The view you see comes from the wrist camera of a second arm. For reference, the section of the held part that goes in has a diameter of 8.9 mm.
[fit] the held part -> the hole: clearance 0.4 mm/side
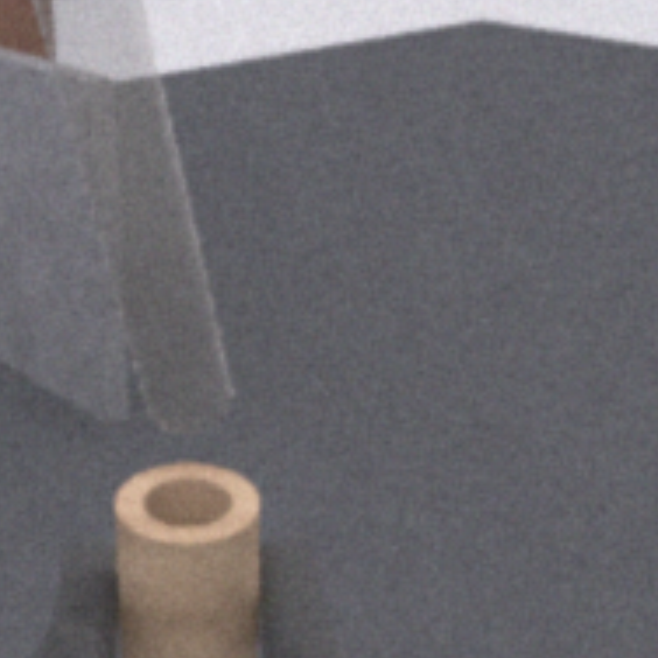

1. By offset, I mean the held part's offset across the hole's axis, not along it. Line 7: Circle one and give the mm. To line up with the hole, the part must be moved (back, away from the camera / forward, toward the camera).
Back, away from the camera, 2.1 mm

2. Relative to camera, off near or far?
Near

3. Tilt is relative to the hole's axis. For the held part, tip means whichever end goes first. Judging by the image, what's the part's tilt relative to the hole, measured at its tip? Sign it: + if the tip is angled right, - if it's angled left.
10°

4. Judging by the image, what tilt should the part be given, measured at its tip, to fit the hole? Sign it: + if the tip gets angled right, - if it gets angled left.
-10°

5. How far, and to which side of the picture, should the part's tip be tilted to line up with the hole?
10° to the left

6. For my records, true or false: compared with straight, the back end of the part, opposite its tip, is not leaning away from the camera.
True

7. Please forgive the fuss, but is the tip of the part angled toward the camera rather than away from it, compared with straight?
No

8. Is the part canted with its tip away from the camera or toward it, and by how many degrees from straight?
Tip away from the camera, 11°
